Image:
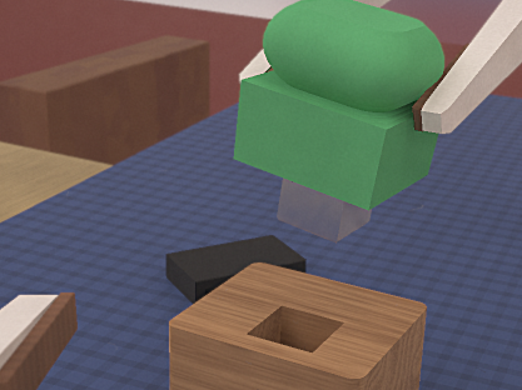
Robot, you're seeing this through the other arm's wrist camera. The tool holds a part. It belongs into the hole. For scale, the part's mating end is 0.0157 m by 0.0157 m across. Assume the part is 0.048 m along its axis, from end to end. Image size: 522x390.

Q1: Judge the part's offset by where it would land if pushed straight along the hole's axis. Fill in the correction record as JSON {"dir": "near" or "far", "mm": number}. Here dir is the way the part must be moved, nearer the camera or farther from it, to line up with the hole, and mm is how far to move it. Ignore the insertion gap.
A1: {"dir": "far", "mm": 3.6}
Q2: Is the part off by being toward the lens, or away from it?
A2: Toward the lens, 3.6 mm.
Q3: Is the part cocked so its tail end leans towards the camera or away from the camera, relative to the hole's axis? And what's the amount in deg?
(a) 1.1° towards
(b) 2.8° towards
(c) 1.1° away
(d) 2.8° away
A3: b
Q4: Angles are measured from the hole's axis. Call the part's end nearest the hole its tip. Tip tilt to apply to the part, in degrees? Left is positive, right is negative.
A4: -6.7°
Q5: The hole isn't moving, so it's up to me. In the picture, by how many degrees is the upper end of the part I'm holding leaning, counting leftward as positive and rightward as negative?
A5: -6.7°
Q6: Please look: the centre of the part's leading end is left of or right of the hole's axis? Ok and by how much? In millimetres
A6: Right, 5.2 mm
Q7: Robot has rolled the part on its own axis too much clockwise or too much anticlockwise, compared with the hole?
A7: clockwise
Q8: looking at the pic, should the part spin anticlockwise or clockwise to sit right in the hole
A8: anticlockwise
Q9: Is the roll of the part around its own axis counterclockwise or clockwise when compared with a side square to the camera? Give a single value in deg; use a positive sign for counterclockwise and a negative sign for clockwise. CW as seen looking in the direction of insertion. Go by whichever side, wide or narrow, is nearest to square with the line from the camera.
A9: -25.8
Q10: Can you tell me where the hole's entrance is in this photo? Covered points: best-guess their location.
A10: (296, 328)
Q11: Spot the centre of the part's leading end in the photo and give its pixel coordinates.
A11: (323, 221)
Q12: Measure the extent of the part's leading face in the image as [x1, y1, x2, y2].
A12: [278, 202, 366, 242]
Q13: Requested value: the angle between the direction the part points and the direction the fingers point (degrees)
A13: 71.9°
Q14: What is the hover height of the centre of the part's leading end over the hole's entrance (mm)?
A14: 29.7 mm
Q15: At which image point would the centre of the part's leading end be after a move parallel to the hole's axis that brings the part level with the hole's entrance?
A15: (317, 336)
